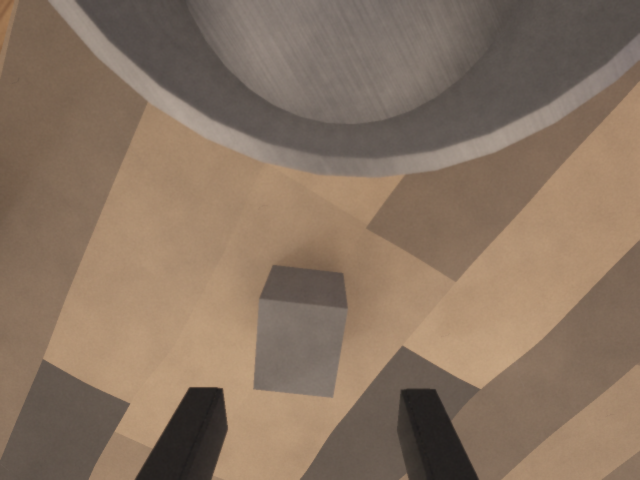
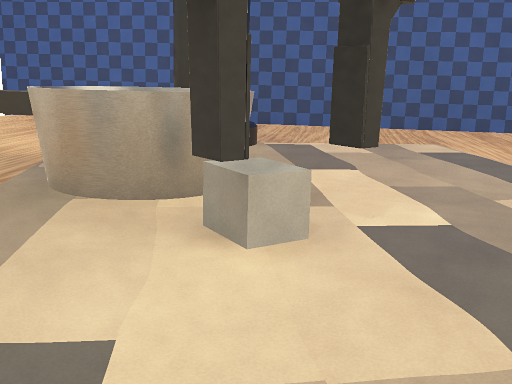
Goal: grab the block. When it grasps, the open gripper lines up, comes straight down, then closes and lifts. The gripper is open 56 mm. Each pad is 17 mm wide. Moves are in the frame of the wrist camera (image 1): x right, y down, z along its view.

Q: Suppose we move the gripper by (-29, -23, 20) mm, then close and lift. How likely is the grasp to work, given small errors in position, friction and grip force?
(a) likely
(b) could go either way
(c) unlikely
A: c

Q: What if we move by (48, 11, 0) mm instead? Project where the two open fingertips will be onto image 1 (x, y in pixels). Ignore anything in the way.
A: (372, 441) and (546, 443)

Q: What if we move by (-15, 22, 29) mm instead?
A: (210, 424) and (345, 426)

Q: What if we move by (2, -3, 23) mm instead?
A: (246, 370) and (388, 371)

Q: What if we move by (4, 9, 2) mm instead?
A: (238, 432) and (407, 433)
